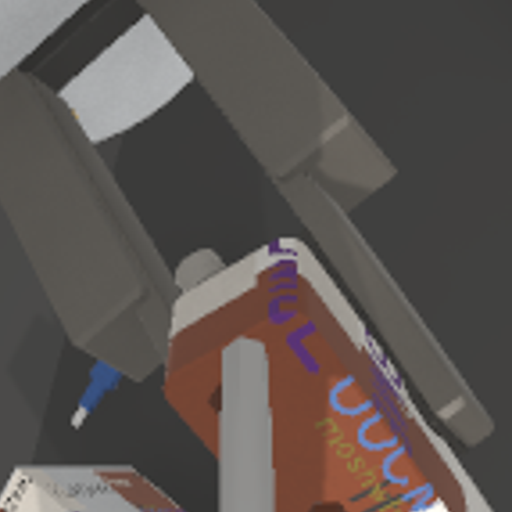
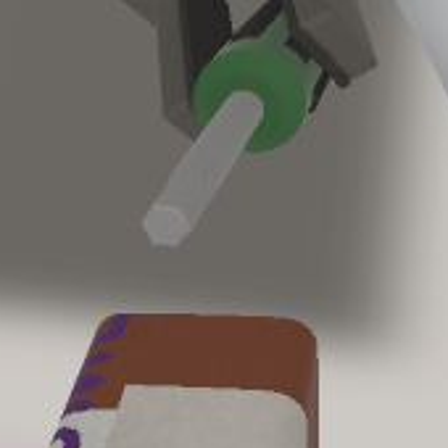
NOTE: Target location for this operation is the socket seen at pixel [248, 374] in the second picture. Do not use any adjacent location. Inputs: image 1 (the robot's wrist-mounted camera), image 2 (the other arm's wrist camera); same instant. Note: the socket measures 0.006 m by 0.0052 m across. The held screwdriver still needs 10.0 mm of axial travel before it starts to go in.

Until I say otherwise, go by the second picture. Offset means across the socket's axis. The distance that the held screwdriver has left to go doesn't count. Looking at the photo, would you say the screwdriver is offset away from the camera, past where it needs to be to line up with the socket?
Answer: No

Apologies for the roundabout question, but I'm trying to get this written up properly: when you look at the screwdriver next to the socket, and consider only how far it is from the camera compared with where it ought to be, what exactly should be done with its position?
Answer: Move it farther from the camera

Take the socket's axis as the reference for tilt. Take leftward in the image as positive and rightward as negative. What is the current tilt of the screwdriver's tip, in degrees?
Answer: 4.7°

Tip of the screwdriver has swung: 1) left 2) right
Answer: 1

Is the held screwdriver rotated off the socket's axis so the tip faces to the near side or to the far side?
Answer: near side

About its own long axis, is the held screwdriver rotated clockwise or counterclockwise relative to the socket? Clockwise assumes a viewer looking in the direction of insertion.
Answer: clockwise

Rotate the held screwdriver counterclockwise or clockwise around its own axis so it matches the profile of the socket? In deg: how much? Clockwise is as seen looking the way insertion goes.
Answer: 21.6 degrees counterclockwise
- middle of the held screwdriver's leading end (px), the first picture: (245, 353)
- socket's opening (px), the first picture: (232, 402)
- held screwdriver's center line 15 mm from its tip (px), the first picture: (246, 447)
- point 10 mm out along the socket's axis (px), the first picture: (230, 451)
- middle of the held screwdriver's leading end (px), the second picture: (165, 227)
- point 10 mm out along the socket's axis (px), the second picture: (262, 310)
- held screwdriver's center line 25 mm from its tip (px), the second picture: (221, 141)
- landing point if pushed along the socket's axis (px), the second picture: (141, 286)
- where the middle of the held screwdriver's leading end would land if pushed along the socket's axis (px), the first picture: (246, 308)
